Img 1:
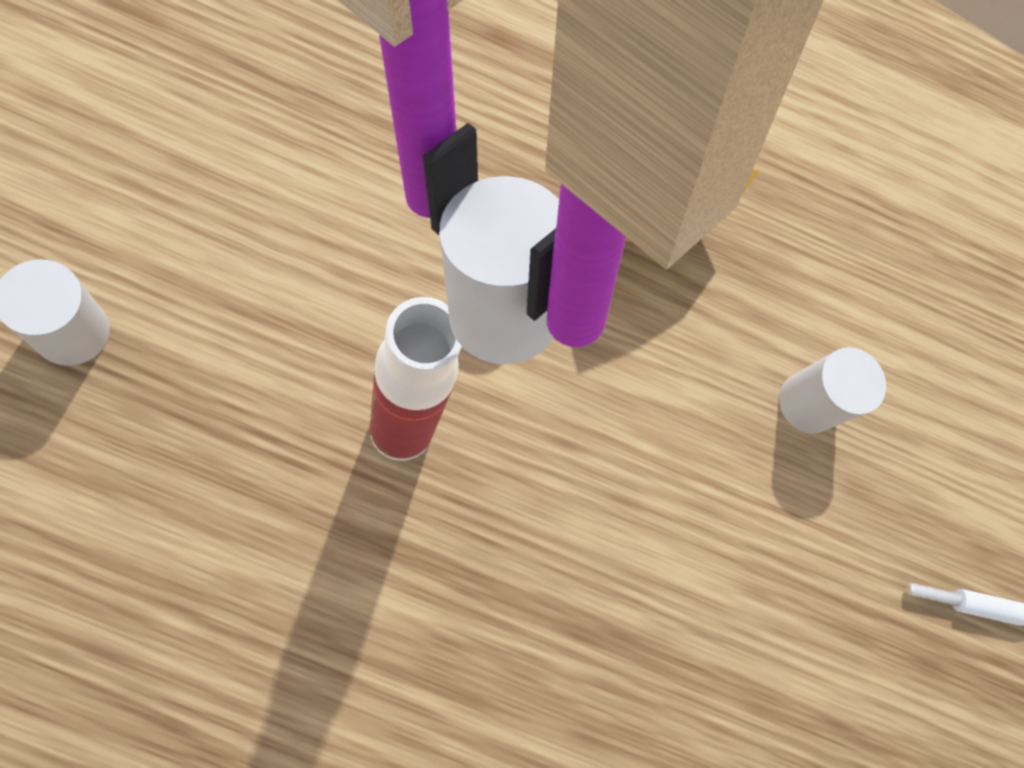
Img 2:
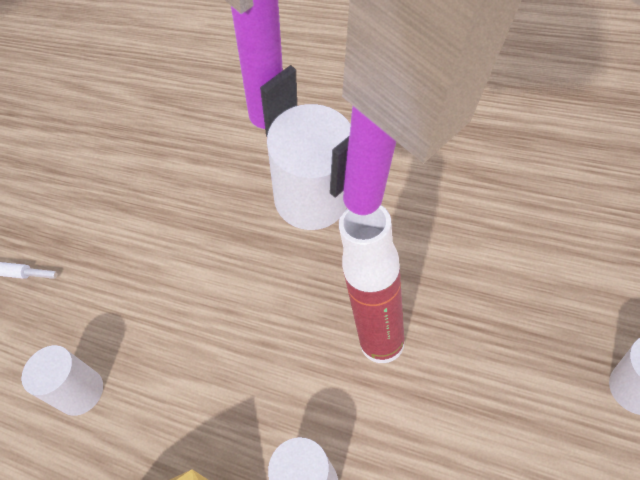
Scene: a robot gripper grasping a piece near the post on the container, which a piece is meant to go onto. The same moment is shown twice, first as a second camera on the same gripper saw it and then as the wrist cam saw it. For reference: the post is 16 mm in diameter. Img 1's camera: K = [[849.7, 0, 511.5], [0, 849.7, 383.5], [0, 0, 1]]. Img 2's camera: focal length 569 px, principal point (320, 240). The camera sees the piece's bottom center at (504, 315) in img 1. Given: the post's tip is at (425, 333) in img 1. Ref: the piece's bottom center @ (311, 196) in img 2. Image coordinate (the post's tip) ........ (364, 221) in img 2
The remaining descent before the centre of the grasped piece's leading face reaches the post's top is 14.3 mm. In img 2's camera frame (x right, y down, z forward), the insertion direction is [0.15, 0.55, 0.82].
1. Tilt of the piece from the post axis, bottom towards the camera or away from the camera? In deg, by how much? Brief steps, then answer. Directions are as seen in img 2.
If it were straight, the piece would be seen about 39° from end-on
It's seen about 29° from end-on
Its back end leans 39 - 29 = 10° towards the camera, so its bottom points away from the camera
Answer: Away, 10 degrees

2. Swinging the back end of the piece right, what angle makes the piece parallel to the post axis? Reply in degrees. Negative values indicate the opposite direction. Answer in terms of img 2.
-8

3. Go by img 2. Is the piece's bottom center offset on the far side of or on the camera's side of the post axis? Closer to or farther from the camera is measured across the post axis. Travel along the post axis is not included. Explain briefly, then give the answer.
Img 2: bottom at (311, 196), post at (364, 221)
Img 1: bottom at (504, 315), post at (425, 333)
Let g be the gap along the axis, d the offset away from img 2's camera, and s the offset to the right in img 2
s ≈ -14.0 mm
In img 2 it looks 9.3 mm out along the axis: 0.58 g + 0.81 d + 0.06 s = 9.3
In img 1 it looks 7.1 mm out along the axis: 0.33 g - 0.89 d - 0.31 s = 7.1
Solving: g = 14.4 mm, d = 2.2 mm
Answer: Far side
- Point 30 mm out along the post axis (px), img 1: (438, 276)
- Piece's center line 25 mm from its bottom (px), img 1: (505, 241)
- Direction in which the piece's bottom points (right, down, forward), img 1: [-0.01, 0.42, 0.91]
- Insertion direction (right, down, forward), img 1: [-0.18, 0.27, 0.95]
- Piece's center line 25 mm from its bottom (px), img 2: (311, 147)
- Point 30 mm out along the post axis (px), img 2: (354, 156)
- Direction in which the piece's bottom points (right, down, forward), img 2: [-0.01, 0.42, 0.91]
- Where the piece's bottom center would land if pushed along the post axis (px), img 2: (318, 225)
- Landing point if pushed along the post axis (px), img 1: (492, 338)

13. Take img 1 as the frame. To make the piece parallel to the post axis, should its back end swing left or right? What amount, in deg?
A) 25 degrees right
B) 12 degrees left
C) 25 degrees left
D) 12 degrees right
D
